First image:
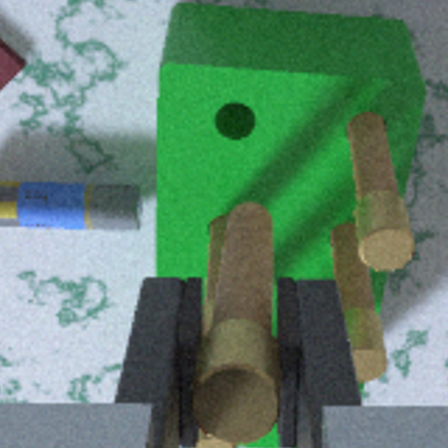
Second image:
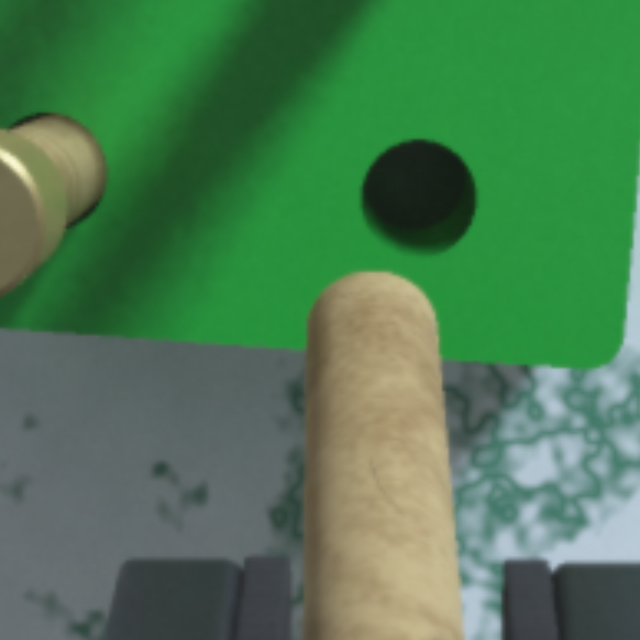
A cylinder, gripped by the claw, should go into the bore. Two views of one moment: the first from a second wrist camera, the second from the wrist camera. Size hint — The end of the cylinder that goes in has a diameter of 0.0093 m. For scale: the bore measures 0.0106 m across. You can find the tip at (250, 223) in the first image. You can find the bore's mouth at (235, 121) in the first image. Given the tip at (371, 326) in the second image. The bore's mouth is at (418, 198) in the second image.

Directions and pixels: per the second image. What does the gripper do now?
Tilt the cylinder's back end 17° up in the image, pivoting on its tip. Shift the cylinder 4 mm right and 5 mm up in the image. Then push it straight in.
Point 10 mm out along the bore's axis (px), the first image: (234, 140)
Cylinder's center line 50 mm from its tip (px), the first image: (242, 315)
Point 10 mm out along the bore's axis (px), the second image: (421, 207)
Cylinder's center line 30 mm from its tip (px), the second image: (379, 530)
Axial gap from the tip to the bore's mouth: 53 mm
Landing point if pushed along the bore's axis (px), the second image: (370, 253)
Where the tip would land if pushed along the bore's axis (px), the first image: (252, 103)
